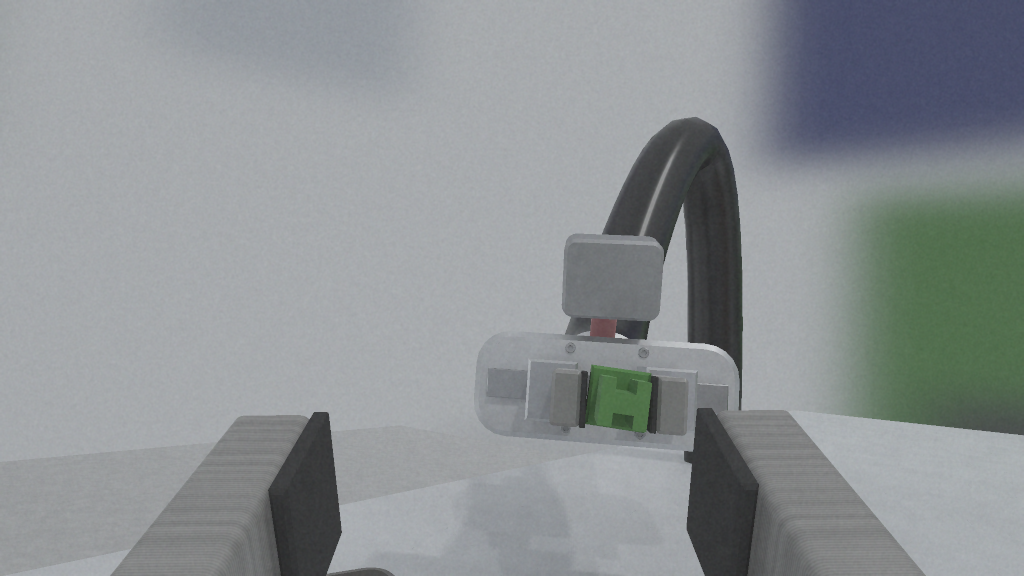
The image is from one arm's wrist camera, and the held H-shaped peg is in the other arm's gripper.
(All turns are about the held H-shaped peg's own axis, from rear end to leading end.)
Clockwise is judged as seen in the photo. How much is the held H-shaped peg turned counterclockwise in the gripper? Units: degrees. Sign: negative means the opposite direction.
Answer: -4
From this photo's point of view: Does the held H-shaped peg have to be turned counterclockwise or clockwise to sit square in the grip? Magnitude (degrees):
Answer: 4° counterclockwise
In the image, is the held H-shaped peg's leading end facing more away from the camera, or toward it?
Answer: Toward
